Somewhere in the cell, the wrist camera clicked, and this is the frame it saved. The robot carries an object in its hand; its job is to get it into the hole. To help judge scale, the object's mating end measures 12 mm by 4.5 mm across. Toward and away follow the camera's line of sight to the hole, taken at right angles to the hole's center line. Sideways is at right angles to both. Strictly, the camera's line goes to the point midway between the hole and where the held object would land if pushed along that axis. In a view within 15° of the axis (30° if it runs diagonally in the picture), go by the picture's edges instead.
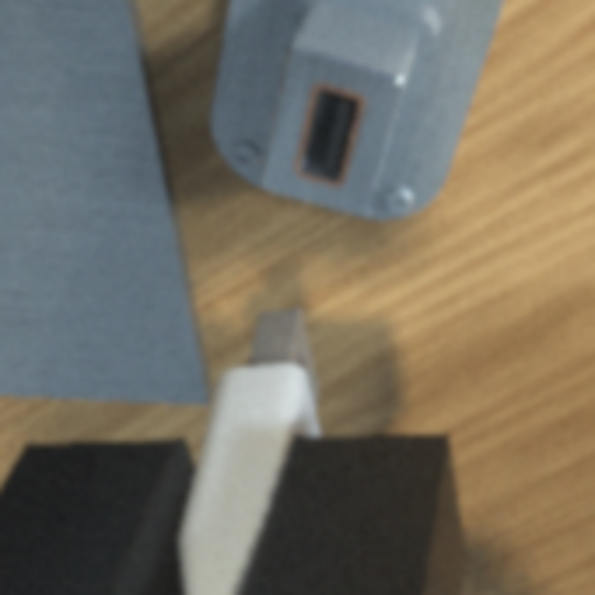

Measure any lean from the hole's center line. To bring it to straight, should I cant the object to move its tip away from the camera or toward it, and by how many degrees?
Tip toward the camera, 4°

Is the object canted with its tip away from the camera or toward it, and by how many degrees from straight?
Tip away from the camera, 4°

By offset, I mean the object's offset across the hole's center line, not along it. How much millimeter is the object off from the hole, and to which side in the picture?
5 mm to the right

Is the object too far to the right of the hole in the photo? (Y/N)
Y

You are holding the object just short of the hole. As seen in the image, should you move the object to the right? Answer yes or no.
No

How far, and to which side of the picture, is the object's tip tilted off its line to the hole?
6° to the left

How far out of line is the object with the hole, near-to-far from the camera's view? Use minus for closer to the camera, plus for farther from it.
+15 mm

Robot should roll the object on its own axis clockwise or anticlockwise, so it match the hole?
clockwise
